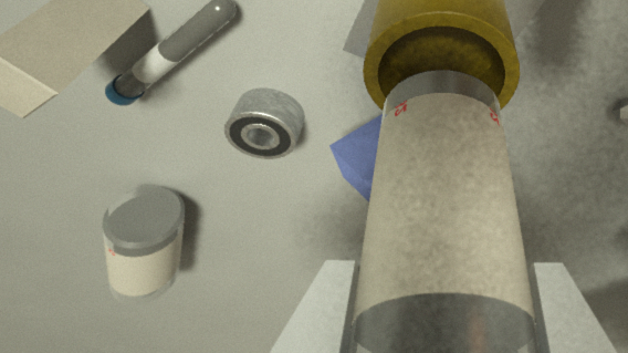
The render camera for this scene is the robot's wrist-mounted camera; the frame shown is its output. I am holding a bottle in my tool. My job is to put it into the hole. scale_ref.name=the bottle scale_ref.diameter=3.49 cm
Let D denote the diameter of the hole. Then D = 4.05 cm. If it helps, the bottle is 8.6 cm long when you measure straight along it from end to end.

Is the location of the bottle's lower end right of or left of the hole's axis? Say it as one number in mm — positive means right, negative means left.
0.0
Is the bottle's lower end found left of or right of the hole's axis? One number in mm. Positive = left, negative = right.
0.0
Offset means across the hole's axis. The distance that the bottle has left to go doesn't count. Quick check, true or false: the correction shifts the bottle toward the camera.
True
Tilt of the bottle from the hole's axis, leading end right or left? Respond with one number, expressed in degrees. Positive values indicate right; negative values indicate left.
0
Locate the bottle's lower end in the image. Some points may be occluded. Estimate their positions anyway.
[441, 110]
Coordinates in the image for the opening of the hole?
[441, 78]
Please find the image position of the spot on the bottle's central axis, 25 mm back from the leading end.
[442, 180]
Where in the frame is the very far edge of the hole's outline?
[441, 122]
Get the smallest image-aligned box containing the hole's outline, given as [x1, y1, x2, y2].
[377, 26, 505, 122]
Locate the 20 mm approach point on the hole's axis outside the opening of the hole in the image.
[441, 125]
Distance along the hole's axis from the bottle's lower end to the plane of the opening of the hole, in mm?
10.5 mm
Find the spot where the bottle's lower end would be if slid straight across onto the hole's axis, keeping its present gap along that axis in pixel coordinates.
[441, 102]
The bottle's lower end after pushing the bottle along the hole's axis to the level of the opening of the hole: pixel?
[441, 87]
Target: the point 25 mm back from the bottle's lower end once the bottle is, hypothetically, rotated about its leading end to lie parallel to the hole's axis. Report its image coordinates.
[441, 180]
